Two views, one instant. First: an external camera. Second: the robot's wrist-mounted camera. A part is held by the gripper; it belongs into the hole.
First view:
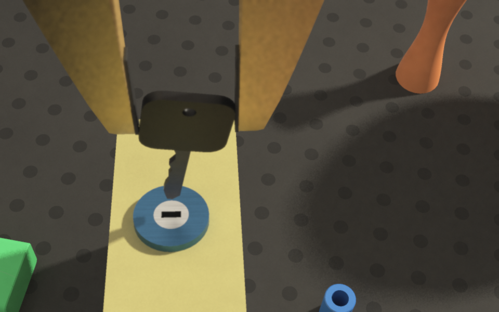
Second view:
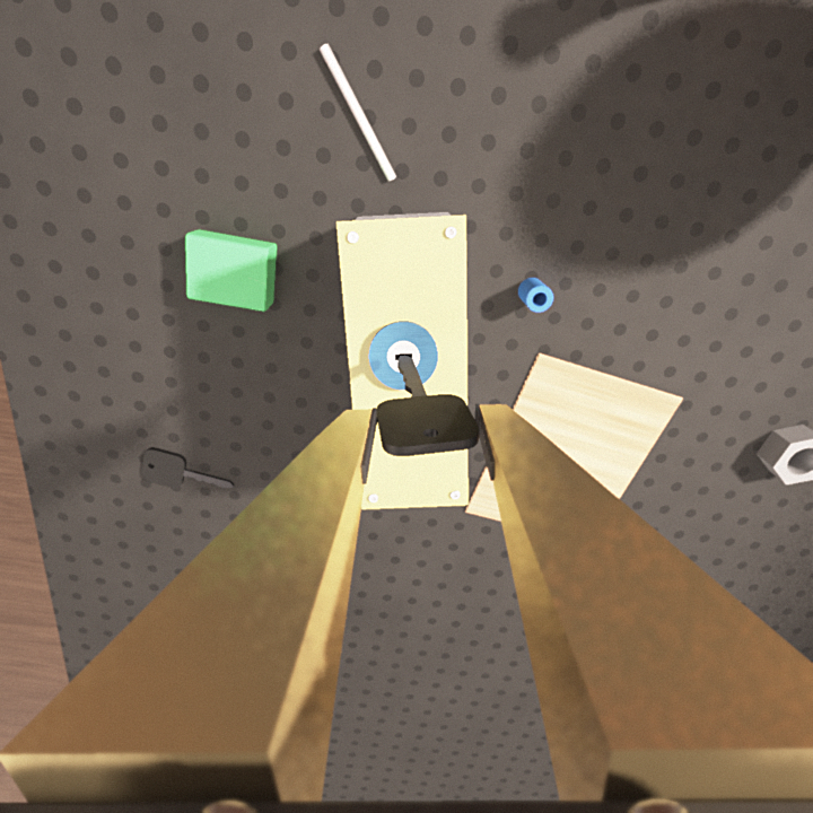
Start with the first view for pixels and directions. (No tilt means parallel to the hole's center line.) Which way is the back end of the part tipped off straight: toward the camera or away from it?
The back end is tipped toward the camera.

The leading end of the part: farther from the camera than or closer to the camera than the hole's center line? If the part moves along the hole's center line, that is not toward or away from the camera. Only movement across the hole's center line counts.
Farther

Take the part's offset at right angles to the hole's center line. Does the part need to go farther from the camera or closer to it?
Closer to the camera, by 1.5 mm.

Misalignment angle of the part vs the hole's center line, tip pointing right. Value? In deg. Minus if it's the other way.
-7

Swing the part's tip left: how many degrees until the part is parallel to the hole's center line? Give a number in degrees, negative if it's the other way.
-7

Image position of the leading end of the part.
(169, 196)

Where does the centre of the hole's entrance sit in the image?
(171, 214)

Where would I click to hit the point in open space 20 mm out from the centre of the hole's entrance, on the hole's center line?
(168, 178)

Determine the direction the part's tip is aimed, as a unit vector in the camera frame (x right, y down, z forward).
[-0.19, 0.50, 0.85]

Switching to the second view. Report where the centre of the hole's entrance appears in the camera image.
(403, 356)

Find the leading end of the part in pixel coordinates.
(402, 358)

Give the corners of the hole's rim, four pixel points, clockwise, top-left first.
(394, 353), (412, 353), (412, 360), (394, 360)

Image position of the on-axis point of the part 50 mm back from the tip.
(427, 428)

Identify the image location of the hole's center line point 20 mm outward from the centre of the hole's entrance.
(403, 370)

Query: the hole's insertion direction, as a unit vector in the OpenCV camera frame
[0.00, -0.32, 0.95]

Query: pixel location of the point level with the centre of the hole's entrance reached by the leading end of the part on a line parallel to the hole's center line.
(403, 353)

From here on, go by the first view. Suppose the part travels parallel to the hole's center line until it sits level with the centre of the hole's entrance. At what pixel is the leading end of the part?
(170, 211)

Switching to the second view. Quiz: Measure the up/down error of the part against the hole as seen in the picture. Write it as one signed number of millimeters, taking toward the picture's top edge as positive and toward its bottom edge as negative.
+1.5 mm
